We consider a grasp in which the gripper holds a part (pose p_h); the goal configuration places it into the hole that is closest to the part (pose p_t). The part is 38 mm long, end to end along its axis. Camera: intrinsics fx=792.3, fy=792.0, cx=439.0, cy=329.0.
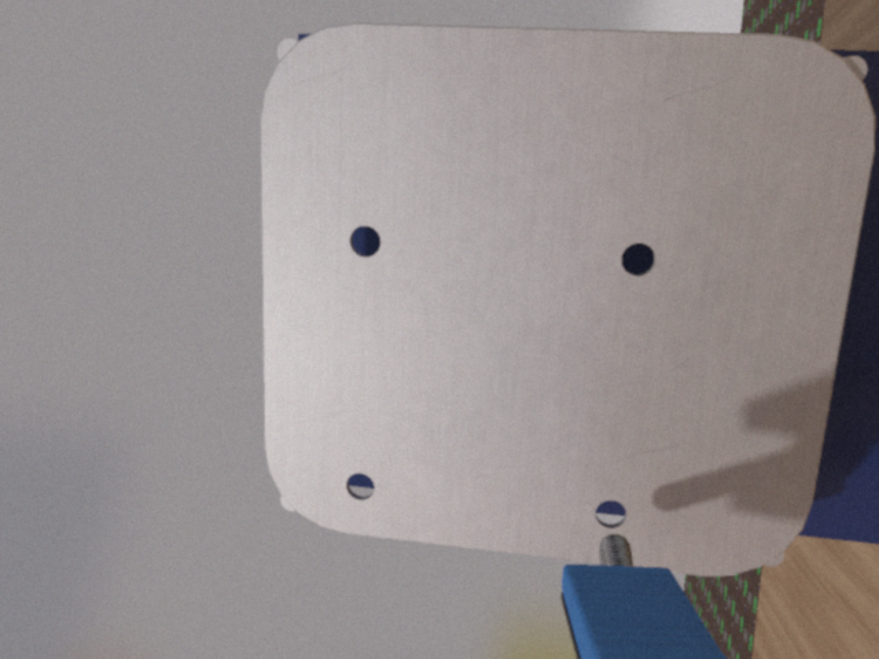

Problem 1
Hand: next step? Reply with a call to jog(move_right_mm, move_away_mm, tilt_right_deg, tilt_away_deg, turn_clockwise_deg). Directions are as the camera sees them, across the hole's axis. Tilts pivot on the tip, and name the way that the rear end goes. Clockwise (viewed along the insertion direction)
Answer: jog(0.0, 0.0, 0, 0, 0)
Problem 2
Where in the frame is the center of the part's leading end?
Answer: (614,546)
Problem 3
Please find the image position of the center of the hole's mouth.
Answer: (610,514)
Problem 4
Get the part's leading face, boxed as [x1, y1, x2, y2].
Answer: [598, 532, 630, 560]
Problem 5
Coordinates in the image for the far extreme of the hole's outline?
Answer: (612,528)
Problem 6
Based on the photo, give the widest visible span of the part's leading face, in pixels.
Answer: 31
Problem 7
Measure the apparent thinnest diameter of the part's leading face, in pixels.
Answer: 27
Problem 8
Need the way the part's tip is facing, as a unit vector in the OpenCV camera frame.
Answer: [0.15, -0.24, 0.96]
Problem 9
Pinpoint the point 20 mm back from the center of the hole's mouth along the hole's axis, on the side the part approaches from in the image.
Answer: (617,565)
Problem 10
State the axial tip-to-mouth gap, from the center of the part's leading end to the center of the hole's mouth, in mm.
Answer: 13.2
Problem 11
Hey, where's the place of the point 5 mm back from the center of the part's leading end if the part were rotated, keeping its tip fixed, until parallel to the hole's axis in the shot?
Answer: (616,560)
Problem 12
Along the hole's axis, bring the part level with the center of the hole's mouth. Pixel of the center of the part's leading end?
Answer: (610,514)
